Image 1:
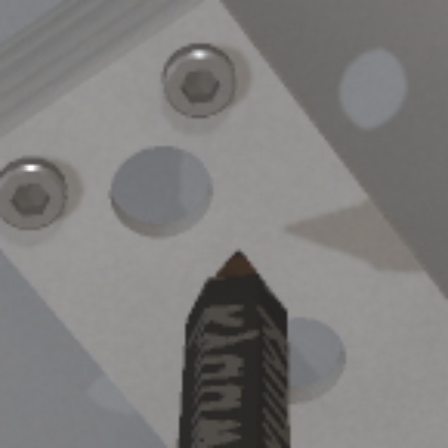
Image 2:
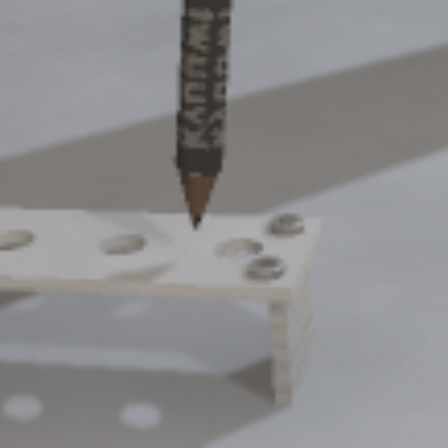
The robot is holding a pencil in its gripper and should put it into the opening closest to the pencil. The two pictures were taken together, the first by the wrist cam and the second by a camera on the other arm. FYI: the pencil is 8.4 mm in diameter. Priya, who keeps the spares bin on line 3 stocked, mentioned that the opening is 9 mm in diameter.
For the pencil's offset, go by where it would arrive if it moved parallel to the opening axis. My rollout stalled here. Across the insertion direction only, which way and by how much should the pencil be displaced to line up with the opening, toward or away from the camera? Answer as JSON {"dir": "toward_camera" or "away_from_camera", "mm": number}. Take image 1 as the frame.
{"dir": "toward_camera", "mm": 4.4}

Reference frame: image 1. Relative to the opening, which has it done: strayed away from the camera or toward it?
away

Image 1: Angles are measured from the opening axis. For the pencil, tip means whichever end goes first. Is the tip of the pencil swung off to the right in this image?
Yes.

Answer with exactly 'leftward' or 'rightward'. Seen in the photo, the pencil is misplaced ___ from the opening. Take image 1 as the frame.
rightward

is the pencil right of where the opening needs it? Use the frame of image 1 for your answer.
yes

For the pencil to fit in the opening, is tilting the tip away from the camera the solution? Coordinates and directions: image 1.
No
